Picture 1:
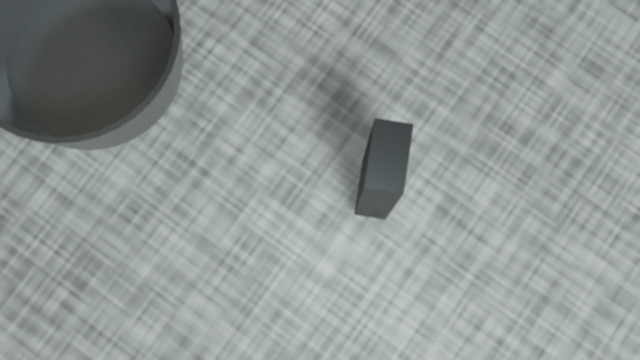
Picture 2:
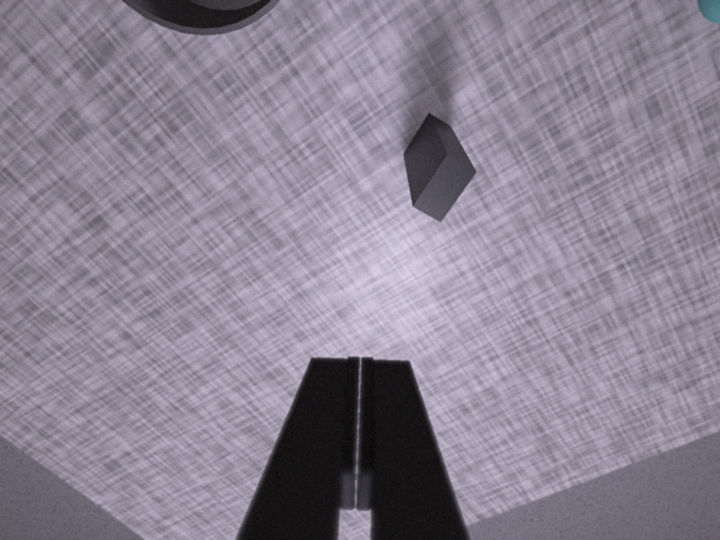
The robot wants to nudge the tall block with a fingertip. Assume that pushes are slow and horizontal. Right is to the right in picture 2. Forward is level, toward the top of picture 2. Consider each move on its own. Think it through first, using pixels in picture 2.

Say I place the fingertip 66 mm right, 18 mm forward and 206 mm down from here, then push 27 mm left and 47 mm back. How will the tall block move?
Center of mass: [434, 161]
Path: [495, 86] to [437, 172]
The push is 87 mm up, and the edge of the base is 17 mm past the center of mass.
Tipping takes table friction over about 0.2, and most tables have more.
Answer: It starts to tip over.

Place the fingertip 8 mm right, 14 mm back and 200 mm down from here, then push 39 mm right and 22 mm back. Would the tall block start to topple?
Center of mass: [434, 161]
Path: [383, 150] to [451, 189]
The push is 94 mm up, and the edge of the base is 9 mm past the center of mass.
Tipping takes table friction over about 0.1, and most tables have more.
Answer: Yes
